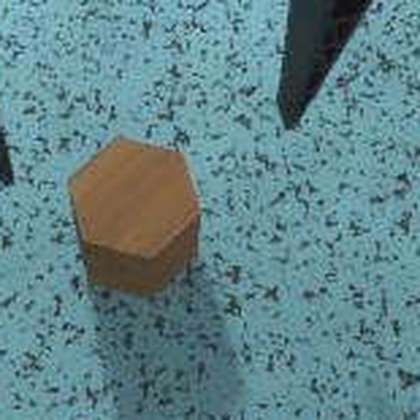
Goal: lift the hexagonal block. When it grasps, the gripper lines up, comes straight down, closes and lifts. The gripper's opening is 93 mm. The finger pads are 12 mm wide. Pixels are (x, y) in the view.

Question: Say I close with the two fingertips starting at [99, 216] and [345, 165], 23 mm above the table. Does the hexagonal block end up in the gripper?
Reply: No
